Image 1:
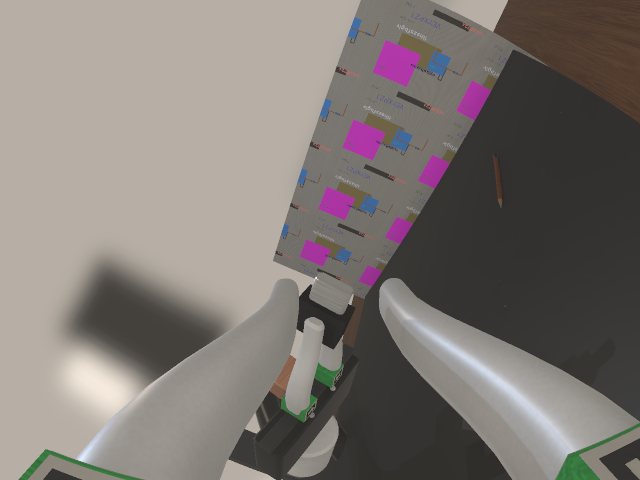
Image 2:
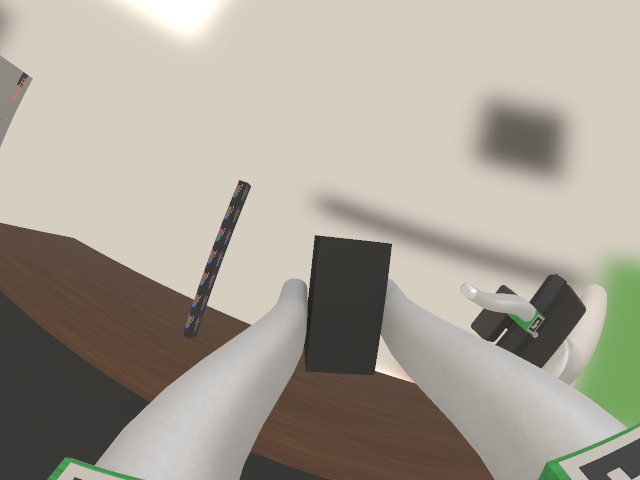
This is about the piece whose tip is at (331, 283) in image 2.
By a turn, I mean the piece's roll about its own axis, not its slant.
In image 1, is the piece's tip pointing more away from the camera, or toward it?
Toward
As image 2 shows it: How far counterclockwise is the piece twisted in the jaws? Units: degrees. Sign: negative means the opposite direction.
-6
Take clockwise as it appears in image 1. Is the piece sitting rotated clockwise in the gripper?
No
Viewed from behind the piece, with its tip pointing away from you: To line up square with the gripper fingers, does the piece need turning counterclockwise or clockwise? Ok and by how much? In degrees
Counterclockwise, 6°
